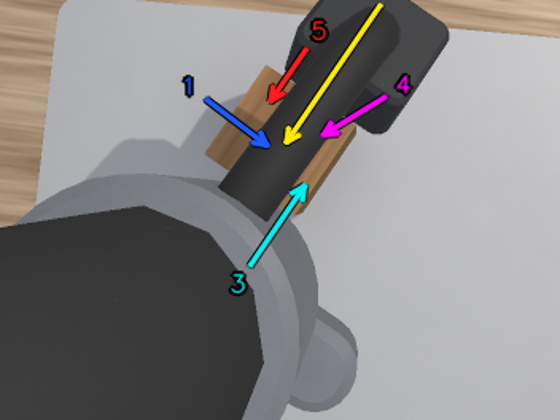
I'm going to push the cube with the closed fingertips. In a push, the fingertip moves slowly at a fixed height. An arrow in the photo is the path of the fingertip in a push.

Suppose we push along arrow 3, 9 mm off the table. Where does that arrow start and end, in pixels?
From (250, 265) to (304, 186)

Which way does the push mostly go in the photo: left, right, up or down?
up

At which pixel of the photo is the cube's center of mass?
(285, 143)

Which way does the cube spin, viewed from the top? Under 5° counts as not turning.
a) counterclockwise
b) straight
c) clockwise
a
